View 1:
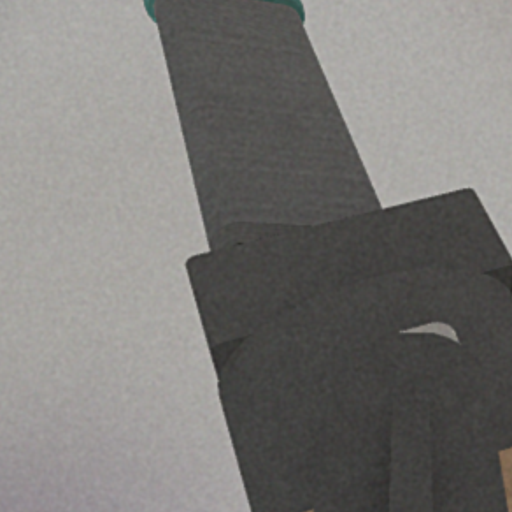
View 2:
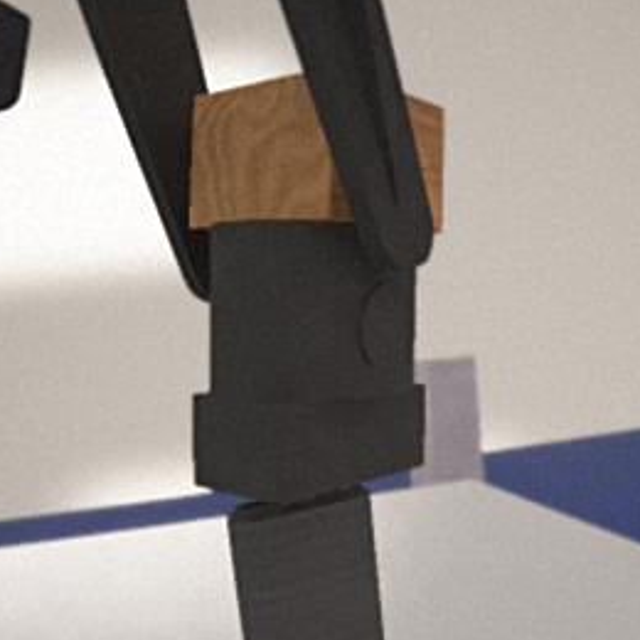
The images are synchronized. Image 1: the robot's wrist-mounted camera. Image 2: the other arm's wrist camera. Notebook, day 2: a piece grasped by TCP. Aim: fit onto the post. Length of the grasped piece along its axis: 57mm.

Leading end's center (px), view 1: (338, 270)
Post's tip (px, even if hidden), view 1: (310, 257)
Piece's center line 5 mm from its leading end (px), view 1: (350, 300)
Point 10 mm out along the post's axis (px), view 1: (328, 313)
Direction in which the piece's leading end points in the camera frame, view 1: [-0.33, -0.78, 0.53]
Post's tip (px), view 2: (299, 493)
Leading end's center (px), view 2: (315, 475)
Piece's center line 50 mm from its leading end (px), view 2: (320, 143)
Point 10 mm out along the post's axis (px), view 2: (292, 428)
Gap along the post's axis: 2 mm
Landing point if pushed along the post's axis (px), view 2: (317, 490)
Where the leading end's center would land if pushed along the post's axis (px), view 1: (333, 258)

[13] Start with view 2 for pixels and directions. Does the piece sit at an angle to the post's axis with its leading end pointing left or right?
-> Left

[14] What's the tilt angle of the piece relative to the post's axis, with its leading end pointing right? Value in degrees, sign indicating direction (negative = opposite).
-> -6

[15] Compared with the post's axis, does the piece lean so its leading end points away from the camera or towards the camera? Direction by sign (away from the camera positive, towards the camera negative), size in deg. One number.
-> 1

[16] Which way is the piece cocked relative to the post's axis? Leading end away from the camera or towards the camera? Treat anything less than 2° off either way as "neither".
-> neither

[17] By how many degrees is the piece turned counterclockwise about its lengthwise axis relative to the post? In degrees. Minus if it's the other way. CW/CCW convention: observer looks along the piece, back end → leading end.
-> 19

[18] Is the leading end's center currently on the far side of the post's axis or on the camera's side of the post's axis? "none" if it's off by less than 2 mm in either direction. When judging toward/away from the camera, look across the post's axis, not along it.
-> none

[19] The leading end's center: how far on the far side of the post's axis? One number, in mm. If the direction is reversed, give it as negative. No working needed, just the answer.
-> 1

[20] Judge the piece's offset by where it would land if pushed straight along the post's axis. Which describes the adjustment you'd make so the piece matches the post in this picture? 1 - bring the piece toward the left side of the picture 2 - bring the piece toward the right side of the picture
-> 1

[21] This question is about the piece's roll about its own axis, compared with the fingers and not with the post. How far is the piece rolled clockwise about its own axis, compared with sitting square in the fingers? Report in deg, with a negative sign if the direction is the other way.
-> -2
